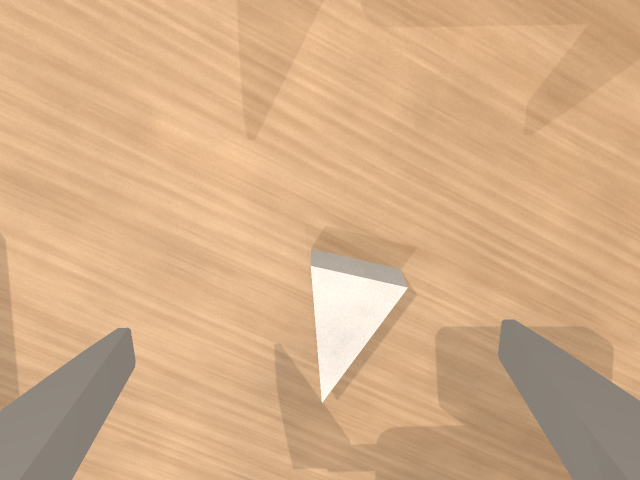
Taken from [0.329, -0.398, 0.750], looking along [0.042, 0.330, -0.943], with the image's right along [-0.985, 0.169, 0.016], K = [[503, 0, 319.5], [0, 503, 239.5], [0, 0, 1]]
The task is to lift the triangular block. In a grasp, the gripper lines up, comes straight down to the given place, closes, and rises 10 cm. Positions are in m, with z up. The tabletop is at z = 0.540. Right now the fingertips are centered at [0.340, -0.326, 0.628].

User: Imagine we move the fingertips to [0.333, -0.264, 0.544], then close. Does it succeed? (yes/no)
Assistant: yes

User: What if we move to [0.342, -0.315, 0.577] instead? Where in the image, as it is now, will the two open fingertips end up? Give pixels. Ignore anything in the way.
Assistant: [181, 300] and [449, 294]
